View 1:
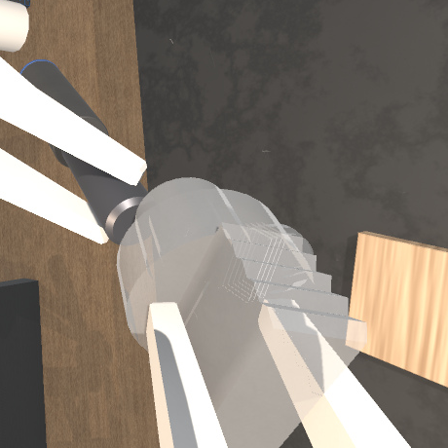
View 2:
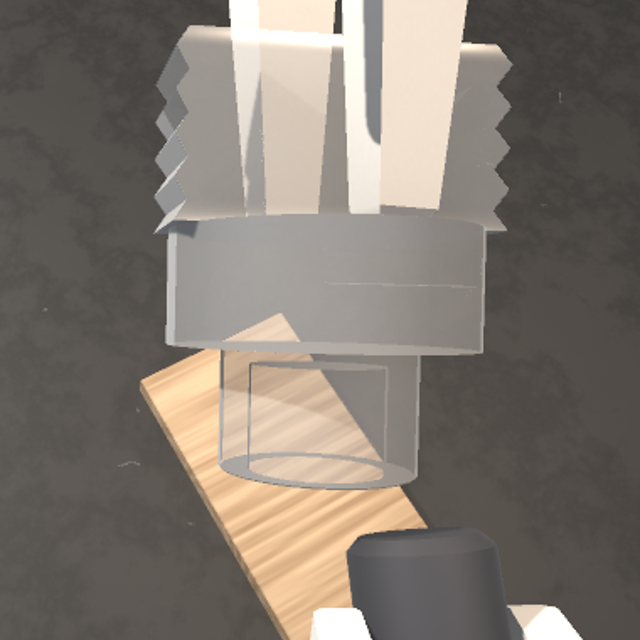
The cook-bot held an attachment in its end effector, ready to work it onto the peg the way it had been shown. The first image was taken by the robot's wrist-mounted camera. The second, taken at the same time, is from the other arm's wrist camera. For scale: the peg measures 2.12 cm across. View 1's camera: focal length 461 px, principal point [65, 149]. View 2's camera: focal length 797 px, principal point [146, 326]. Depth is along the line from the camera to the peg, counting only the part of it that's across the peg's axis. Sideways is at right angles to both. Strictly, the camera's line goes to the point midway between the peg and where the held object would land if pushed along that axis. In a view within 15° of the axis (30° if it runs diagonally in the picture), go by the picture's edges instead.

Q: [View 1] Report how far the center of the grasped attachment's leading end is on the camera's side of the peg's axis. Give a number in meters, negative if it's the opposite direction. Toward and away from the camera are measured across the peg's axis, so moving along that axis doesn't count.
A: 0.0014
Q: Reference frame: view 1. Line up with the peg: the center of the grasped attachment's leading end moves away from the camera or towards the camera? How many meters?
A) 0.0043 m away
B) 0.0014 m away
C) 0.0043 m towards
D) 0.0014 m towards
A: B
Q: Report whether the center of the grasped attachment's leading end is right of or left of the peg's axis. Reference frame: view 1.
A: Right
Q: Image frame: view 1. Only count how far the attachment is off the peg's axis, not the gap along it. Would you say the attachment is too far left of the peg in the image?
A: No
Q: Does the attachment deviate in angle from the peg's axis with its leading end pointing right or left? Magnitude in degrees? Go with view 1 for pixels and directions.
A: 11° right
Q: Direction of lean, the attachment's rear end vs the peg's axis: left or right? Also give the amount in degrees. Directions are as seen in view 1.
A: 11° left
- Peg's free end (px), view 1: [135, 225]
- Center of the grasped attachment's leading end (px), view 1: [181, 216]
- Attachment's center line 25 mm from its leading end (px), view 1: [204, 270]
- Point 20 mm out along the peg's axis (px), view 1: [160, 262]
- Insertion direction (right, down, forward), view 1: [-0.26, -0.45, 0.85]
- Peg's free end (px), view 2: [417, 533]
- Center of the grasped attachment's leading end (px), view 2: [315, 468]
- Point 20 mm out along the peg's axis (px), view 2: [398, 398]
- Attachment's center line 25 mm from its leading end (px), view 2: [318, 311]
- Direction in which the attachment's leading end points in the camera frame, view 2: [-0.02, 1.00, 0.02]
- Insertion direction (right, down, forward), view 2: [0.08, 0.98, -0.18]
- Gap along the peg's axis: 0.0105 m
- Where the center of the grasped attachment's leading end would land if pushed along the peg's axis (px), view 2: [323, 537]
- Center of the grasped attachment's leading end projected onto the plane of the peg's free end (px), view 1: [167, 199]
